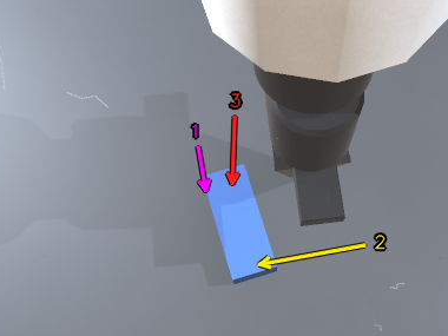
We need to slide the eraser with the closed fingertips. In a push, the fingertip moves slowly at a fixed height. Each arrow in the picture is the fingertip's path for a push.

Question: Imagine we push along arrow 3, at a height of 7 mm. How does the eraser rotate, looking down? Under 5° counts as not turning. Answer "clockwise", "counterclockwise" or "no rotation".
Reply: no rotation
